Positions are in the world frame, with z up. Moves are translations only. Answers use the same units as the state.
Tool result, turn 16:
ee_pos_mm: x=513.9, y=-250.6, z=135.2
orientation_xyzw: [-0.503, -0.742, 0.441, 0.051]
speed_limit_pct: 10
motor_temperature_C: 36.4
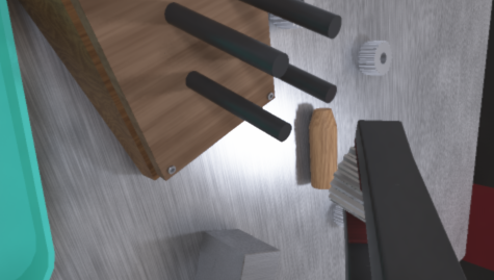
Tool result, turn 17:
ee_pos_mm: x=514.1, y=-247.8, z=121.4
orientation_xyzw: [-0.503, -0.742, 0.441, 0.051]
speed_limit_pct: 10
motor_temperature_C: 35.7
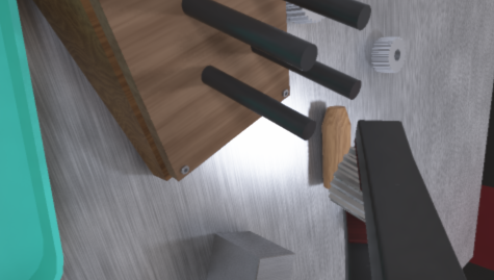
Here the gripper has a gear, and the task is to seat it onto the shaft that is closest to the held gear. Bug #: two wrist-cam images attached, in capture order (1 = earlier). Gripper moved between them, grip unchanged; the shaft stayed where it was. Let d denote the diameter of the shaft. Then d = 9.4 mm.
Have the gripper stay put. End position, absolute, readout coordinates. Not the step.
x=514.1, y=-247.8, z=121.4
